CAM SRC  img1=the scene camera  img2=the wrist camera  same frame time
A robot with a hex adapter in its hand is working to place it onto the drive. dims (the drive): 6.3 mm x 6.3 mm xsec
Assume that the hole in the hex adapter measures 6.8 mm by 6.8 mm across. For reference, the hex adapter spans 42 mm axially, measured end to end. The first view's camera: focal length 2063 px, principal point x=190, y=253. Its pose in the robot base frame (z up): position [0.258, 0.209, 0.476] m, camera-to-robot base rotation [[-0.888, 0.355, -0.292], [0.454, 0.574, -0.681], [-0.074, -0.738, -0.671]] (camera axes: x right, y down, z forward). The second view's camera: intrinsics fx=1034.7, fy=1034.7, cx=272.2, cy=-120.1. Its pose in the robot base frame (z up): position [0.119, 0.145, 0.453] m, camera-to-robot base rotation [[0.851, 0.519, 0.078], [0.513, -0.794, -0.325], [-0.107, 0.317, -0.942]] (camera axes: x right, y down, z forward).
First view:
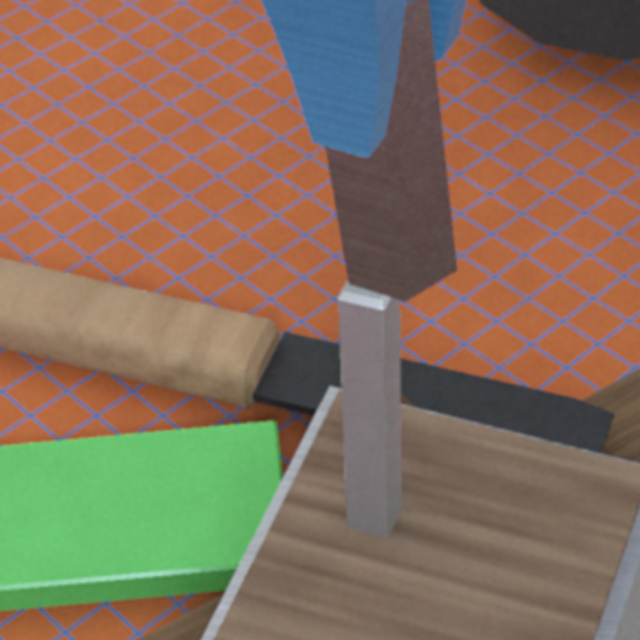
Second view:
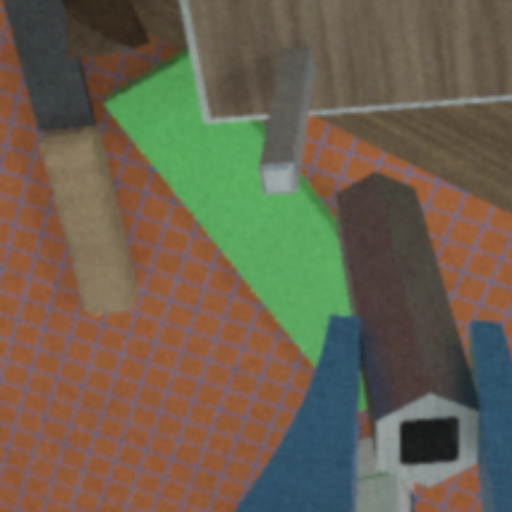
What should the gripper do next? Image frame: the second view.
Swing the hex adapter's back end 9° left, pivoting on its leading end. Roll it 6° counterclockwise, as seen from its back end. Shift the hex adapter 0.016 m left and 0.015 m to the far side. Then slide it straight on.
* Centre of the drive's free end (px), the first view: x=368, y=283
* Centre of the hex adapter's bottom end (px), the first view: x=400, y=255
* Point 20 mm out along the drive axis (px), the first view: x=366, y=163
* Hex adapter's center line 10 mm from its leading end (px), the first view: x=392, y=196
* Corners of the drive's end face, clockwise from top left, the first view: x=356, y=265, x=395, y=274, x=381, y=301, x=342, y=292
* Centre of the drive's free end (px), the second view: x=277, y=181
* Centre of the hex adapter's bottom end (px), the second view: x=375, y=208
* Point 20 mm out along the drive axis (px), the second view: x=264, y=255
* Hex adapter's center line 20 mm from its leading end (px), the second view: x=397, y=303
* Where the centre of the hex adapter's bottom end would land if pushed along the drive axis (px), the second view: x=377, y=120
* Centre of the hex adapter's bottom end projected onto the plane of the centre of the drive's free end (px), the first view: x=401, y=409
